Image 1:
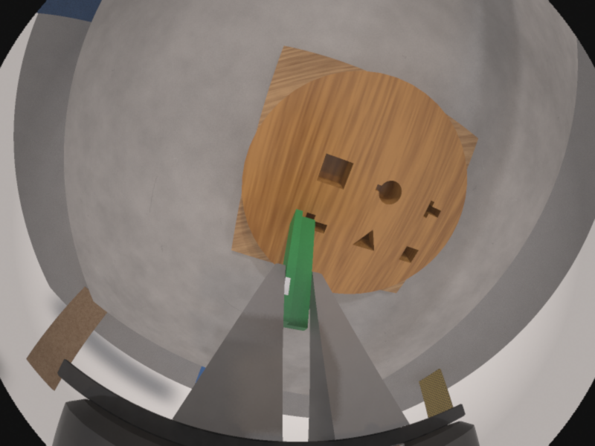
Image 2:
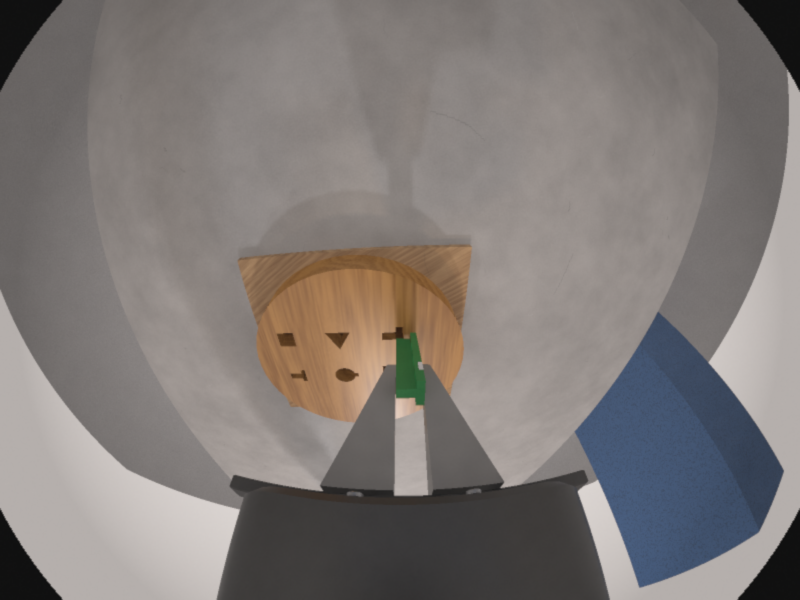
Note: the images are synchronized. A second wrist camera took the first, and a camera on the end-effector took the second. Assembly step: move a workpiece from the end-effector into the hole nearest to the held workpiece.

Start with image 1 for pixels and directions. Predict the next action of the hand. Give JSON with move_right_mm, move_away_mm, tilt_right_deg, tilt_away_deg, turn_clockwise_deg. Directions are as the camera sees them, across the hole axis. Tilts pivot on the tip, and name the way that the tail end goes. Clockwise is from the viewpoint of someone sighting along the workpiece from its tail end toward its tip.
{"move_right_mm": 6.4, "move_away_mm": 5.2, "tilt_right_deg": 3, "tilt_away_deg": -19, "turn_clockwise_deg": -2}
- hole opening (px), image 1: (314,226)
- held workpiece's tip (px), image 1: (303,219)
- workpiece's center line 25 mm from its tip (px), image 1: (299,256)
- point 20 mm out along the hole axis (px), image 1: (315,244)
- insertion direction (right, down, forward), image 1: [0.06, -0.44, 0.90]
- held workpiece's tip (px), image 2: (405,341)
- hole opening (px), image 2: (393,336)
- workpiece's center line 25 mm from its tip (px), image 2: (407,359)
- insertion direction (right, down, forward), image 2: [-0.08, -0.53, 0.84]
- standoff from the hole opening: 2.7 mm
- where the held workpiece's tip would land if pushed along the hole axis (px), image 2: (405,339)
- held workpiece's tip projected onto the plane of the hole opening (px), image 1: (303,217)
